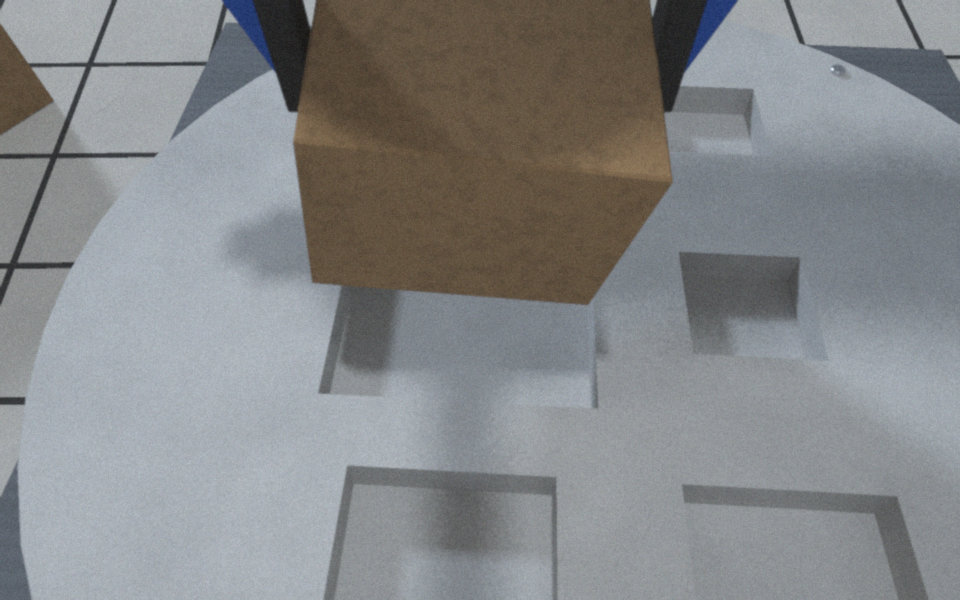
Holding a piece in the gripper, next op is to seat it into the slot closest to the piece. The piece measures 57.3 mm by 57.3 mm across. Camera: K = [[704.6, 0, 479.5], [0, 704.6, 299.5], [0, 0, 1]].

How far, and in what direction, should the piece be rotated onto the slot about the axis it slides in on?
3 degrees clockwise
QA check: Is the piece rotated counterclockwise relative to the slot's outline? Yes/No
Yes
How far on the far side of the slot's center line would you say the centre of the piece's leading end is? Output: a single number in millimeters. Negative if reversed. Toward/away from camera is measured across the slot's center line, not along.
+8.4
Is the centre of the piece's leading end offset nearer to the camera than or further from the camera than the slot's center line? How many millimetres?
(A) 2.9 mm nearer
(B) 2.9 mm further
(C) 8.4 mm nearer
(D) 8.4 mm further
D
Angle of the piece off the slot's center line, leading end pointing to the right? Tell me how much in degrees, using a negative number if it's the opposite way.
-8
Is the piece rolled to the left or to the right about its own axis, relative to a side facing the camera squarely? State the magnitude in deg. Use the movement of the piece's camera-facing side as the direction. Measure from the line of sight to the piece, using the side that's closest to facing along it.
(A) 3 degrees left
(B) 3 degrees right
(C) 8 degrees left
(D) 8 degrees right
D
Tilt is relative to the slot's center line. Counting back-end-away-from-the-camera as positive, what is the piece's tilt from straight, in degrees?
-11 degrees
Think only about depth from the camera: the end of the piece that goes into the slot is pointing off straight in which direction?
Away from the camera
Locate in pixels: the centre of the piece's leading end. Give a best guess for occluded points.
(457, 180)
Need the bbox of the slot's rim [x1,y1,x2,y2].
[317, 193, 598, 408]
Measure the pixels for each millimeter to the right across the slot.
4.0
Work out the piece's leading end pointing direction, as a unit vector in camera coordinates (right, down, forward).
[-0.15, 0.42, 0.89]
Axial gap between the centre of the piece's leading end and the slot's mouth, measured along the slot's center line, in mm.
29.2 mm
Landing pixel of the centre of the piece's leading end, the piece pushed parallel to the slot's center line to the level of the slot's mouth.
(459, 263)
